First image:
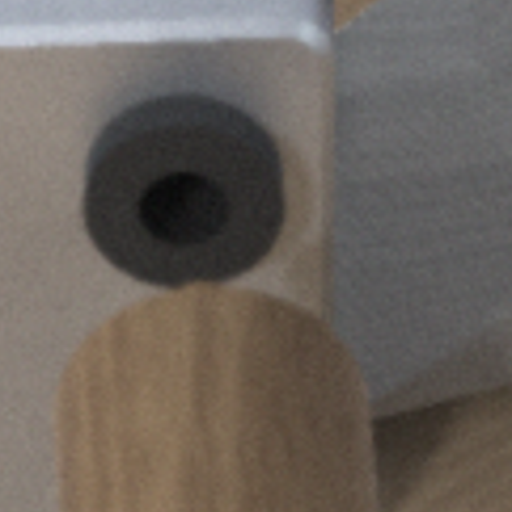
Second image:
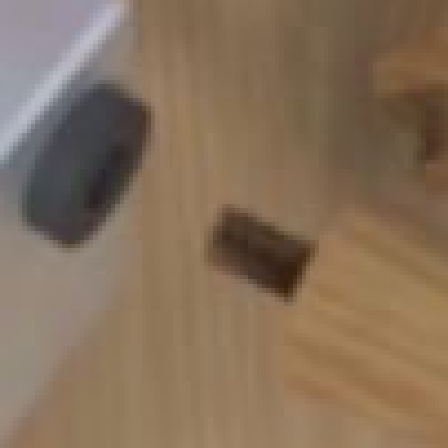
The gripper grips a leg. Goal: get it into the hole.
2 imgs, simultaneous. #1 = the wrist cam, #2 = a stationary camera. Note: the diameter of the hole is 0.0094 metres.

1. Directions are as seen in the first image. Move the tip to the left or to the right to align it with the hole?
Left

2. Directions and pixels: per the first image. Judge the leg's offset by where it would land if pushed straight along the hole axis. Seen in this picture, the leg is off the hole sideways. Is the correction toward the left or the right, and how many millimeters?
Toward the left, 1.8 mm

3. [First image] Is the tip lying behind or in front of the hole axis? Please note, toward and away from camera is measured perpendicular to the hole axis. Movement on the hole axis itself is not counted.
Behind

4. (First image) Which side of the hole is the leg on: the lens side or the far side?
the far side

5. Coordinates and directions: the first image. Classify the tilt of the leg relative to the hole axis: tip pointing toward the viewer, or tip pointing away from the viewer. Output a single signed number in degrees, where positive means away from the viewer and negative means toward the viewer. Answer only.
5

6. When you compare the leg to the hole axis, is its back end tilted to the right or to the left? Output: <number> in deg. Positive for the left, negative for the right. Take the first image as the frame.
-2

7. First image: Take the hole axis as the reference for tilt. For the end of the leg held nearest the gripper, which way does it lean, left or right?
right
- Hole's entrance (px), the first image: x=183, y=209
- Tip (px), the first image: x=202, y=314
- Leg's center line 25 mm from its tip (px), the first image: x=216, y=482
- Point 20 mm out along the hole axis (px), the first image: x=183, y=335
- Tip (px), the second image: x=216, y=232
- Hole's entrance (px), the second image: x=106, y=177
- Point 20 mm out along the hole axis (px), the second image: x=243, y=255
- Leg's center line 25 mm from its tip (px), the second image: x=396, y=317
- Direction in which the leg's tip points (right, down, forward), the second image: [-0.84, -0.36, 0.40]
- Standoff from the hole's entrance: 15.1 mm
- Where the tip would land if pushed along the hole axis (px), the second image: x=114, y=174
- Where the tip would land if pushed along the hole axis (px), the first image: x=201, y=221
